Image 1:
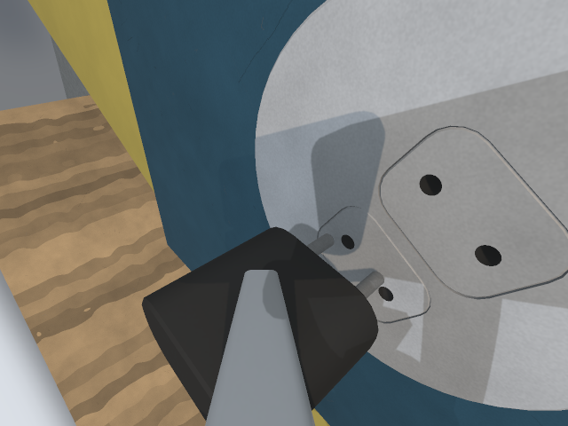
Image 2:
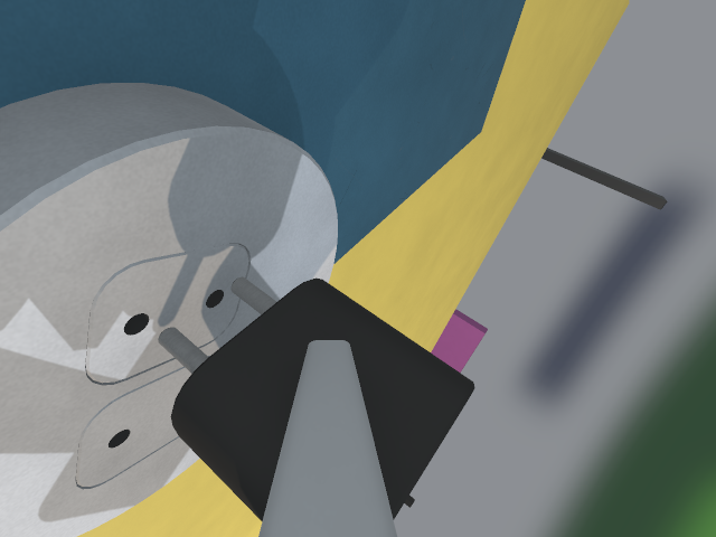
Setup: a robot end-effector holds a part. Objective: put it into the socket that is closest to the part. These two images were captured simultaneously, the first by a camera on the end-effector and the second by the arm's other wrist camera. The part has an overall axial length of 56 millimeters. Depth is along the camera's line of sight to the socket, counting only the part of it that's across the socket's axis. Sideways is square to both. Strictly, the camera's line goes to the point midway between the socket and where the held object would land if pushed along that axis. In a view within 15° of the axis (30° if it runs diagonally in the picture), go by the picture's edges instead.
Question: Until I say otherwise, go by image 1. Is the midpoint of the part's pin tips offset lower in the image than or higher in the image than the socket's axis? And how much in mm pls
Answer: 4.9 mm higher
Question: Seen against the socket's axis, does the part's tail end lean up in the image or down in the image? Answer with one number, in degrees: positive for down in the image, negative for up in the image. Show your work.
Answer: Leading end at [353, 256]
50 mm back along its center line: [213, 363]
If it were straight, that would be at [213, 363]
The difference has a component of 0.0 px down in the image
At about 4.7 px/mm, that's 0.0 / 4.7 = 0.0 mm
Its tail end leans asin(0.0 / 50) = 0° that way
Answer: 0
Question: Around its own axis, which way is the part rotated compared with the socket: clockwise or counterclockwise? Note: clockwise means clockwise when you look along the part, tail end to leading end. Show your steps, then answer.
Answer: Across its leading end, its midline runs from [324, 235] to [384, 281]
Matched to the socket, that would run from [330, 226] to [376, 288]
So it's rolled about 25° counterclockwise
Answer: counterclockwise
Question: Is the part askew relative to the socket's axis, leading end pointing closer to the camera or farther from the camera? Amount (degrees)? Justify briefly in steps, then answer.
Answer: If it were straight, the part would be seen about 50° from end-on
It's seen about 50° from end-on
Its tail end leans 50 - 50 = 0°
Answer: 0 degrees
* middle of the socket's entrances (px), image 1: [366, 267]
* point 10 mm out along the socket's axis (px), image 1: [345, 284]
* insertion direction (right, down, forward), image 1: [0.73, -0.40, 0.55]
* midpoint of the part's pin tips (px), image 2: [203, 307]
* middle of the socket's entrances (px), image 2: [179, 310]
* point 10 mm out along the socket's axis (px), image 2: [210, 336]
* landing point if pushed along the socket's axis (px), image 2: [198, 303]
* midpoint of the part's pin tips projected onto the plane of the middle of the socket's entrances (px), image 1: [356, 254]
